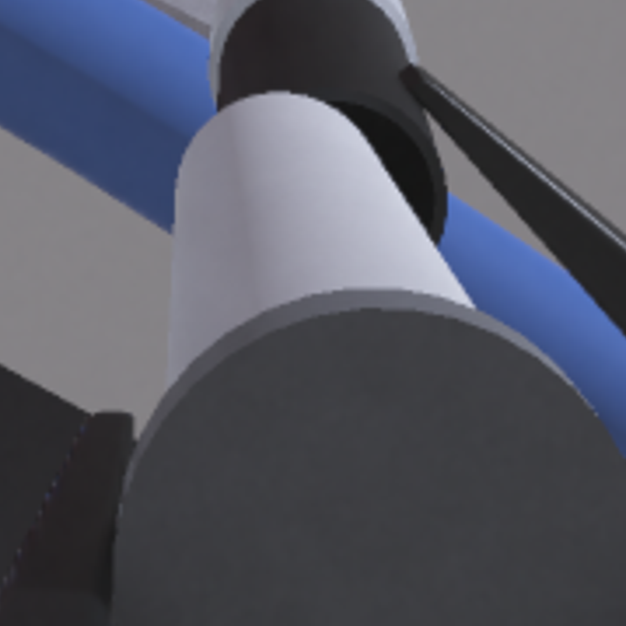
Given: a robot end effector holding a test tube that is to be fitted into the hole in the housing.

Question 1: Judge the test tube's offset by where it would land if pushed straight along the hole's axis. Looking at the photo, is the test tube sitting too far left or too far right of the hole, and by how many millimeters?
Too far left, 5.8 mm
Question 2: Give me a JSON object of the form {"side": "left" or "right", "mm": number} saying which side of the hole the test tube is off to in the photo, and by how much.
{"side": "left", "mm": 5.8}
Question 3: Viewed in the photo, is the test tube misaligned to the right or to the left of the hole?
Left
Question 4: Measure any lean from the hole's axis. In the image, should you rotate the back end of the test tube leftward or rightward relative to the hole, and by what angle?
Leftward, 2.4°
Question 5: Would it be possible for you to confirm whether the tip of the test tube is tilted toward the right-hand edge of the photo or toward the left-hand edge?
It is tilted toward the left-hand edge.
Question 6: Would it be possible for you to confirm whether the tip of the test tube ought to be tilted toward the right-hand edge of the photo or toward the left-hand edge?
It ought to be tilted toward the right-hand edge.
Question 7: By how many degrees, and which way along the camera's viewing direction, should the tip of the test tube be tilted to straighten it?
9.3° toward the camera
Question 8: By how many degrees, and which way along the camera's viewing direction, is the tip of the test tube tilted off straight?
9.3° away from the camera
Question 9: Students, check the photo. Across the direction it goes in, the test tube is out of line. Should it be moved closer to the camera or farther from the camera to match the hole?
Farther
